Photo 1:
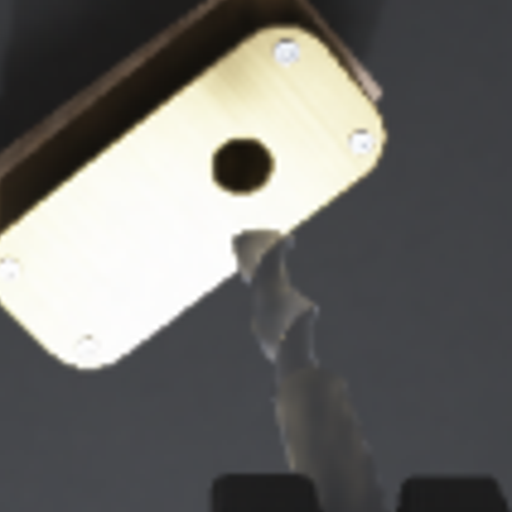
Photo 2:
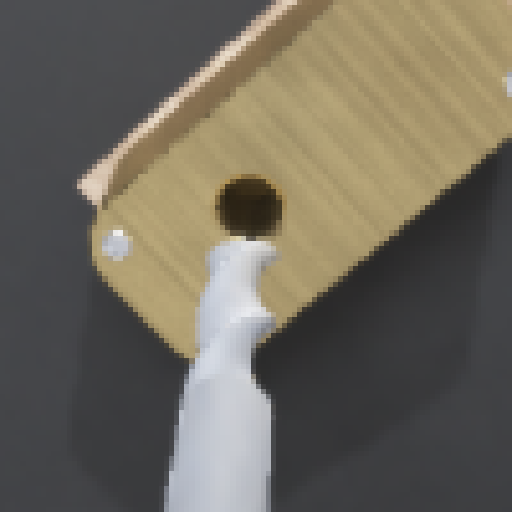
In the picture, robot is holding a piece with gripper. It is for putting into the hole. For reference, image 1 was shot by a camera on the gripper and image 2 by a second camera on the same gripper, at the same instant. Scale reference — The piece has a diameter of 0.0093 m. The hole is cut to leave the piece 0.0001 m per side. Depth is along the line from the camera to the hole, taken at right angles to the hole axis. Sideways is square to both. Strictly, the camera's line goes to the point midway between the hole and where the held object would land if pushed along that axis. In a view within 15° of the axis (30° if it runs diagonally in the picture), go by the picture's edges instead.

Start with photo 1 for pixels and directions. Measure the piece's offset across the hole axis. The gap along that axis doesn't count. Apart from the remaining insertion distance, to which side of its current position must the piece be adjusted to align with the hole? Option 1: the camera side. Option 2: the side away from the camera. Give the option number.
1
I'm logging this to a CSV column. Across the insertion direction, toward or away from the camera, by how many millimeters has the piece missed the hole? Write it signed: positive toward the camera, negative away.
-2
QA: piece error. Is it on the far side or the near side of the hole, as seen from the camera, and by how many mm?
Far side, 2 mm
